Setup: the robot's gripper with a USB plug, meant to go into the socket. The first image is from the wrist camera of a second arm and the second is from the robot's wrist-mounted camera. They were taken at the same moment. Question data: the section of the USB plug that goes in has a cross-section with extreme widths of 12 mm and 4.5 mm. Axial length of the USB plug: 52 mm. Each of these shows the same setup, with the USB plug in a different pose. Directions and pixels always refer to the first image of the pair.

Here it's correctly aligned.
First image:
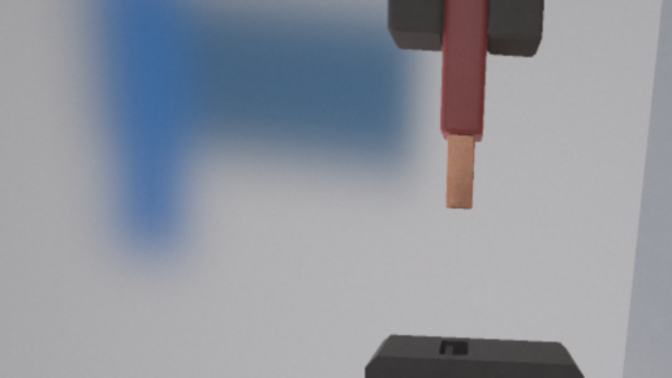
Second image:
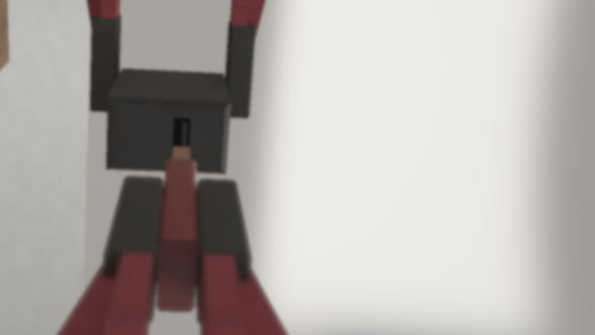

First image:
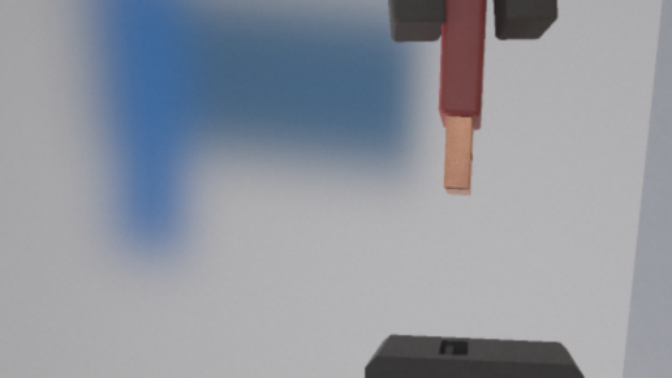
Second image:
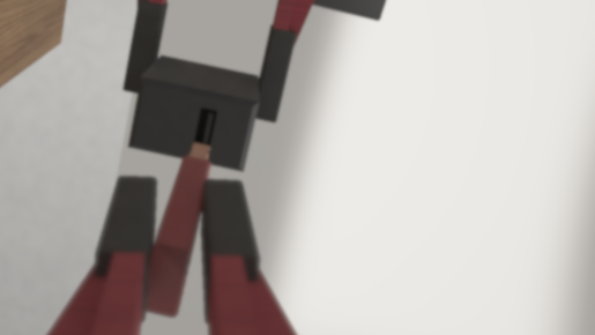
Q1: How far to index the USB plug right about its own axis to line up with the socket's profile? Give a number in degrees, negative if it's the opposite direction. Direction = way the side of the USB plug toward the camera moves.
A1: 1

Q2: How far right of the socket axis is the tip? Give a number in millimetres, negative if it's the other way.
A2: -0.4

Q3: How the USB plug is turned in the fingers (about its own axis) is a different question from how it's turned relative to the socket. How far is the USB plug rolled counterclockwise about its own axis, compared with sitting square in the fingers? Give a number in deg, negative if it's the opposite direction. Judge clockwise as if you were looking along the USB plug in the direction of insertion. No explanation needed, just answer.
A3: -8

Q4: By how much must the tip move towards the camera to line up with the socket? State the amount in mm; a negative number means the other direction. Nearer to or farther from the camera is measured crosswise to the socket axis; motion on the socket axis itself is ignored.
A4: 1.7

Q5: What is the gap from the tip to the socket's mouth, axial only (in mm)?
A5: 27.8
